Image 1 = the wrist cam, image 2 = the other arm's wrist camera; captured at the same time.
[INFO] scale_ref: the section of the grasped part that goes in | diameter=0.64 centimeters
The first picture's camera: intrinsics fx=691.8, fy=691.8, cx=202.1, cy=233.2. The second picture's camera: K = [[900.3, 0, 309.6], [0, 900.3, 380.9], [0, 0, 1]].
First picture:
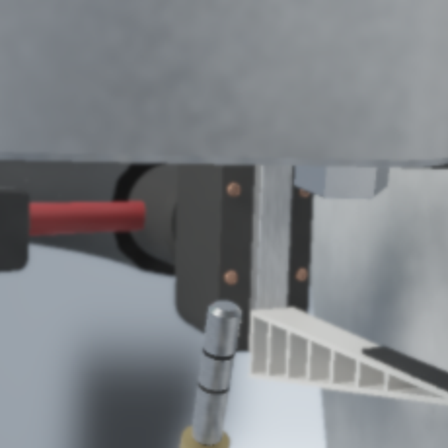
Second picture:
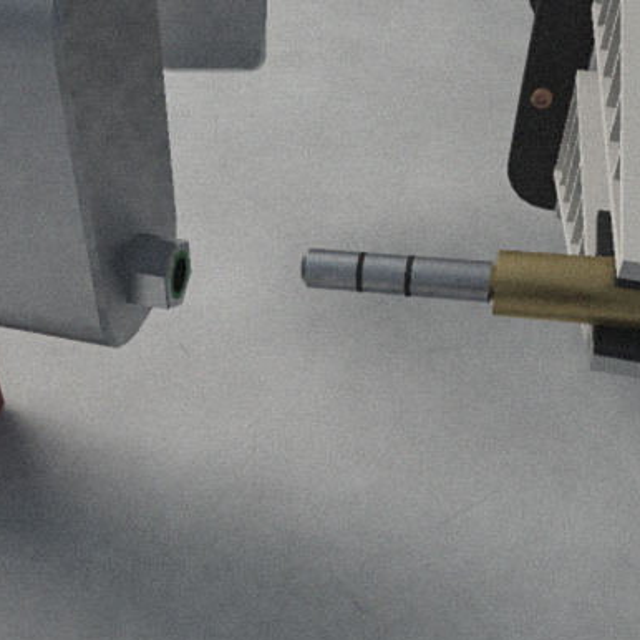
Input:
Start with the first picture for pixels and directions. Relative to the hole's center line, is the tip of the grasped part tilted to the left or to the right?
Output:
right
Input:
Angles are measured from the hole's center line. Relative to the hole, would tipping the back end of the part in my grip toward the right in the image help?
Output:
Yes
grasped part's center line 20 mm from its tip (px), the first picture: (212,396)
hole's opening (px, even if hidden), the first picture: (340,188)
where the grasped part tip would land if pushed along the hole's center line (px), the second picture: (141,241)
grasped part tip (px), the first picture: (225,305)
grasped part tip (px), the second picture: (304,267)
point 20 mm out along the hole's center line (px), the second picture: (282,292)
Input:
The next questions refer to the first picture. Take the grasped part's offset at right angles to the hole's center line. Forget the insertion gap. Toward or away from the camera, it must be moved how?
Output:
Toward the camera
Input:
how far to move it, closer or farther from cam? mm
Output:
closer, 12 mm
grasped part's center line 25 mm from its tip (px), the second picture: (462,280)
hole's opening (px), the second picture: (179,274)
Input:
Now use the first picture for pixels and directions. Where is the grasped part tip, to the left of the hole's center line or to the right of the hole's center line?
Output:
left
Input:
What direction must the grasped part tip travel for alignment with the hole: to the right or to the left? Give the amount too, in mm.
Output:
18 mm right
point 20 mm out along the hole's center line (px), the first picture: (330,304)
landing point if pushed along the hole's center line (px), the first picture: (230,163)
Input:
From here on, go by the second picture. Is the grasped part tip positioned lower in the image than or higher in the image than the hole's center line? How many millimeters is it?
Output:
5 mm higher
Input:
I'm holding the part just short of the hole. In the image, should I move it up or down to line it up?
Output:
down
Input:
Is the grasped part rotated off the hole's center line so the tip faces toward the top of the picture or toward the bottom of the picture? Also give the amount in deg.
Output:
4° down
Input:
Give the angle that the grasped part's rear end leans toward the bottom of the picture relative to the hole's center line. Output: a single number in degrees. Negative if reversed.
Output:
-4
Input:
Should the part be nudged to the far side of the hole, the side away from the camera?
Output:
Yes
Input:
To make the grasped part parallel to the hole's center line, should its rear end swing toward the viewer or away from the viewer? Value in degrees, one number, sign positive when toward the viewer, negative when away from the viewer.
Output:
-4
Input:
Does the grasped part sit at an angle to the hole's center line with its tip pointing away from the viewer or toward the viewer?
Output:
away
